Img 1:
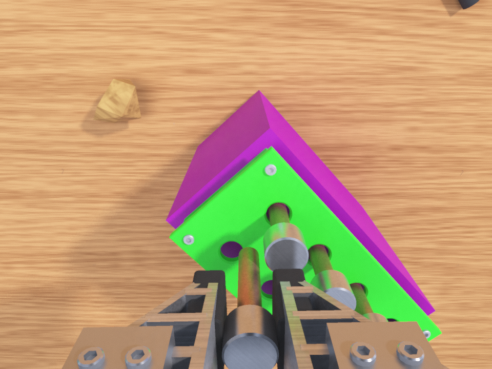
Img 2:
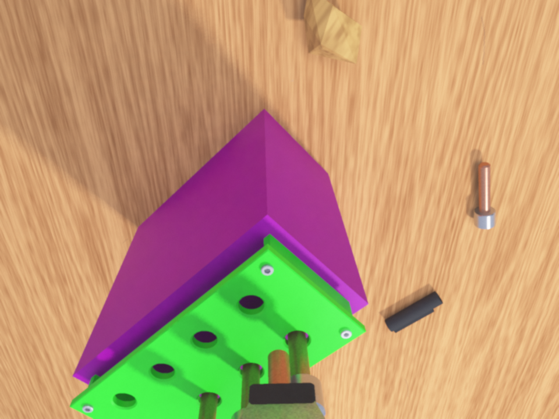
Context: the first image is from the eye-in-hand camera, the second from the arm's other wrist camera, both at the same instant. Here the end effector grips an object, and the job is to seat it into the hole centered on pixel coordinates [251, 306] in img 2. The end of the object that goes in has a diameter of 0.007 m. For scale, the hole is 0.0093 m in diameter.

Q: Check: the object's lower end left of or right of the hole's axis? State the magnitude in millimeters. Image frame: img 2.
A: 9.0 mm right

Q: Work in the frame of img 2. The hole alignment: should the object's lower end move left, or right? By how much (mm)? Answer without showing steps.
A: 9.0 mm left

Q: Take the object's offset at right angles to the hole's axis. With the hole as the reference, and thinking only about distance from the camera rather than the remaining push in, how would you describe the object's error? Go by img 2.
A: Further from the camera than the target

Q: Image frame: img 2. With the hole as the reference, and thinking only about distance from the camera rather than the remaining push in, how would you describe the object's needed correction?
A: Closer to the camera

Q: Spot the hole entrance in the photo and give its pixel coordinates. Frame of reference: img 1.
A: (231, 252)

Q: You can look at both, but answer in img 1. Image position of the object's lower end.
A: (248, 254)

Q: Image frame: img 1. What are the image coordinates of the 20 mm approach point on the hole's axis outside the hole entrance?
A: (229, 282)

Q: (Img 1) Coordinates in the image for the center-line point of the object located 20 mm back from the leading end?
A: (249, 289)

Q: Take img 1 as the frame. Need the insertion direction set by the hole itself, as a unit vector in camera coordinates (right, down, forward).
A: [0.00, -0.35, 0.94]

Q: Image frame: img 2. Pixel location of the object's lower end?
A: (278, 354)

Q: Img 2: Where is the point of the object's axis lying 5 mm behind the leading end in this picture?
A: (278, 367)

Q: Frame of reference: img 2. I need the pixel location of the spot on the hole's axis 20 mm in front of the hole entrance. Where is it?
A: (250, 351)

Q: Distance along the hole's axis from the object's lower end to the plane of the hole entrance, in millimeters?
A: 16.2 mm

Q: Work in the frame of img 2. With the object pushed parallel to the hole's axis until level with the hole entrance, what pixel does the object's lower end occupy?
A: (276, 319)

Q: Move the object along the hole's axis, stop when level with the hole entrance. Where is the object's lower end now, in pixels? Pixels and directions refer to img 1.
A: (248, 232)
